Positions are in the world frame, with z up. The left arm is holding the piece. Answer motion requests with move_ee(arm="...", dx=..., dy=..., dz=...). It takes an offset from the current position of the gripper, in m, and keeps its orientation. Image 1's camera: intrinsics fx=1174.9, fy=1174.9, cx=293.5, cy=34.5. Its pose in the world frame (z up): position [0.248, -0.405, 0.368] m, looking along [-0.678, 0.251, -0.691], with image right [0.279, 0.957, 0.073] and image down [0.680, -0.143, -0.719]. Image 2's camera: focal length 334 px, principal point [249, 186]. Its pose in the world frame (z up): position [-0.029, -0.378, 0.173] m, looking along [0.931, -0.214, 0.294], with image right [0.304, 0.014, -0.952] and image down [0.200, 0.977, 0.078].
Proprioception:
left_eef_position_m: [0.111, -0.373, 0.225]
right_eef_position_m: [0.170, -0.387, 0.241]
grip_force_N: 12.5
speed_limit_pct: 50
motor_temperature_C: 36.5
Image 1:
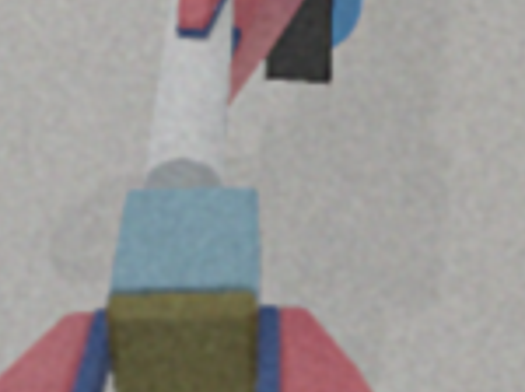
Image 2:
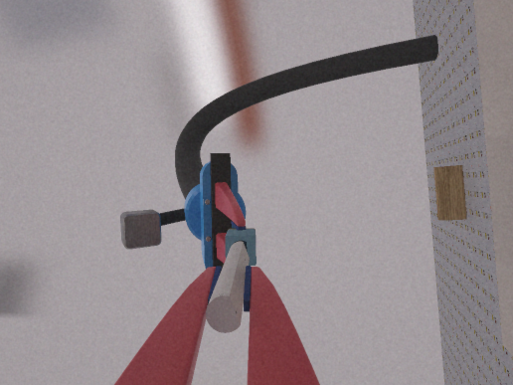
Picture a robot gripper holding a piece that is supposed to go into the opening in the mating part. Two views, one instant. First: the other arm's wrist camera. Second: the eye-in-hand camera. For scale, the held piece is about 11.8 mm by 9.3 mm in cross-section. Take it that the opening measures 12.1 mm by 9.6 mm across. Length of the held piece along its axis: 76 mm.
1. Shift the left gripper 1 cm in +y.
move_ee(arm="left", dx=0.000, dy=0.010, dz=0.000)
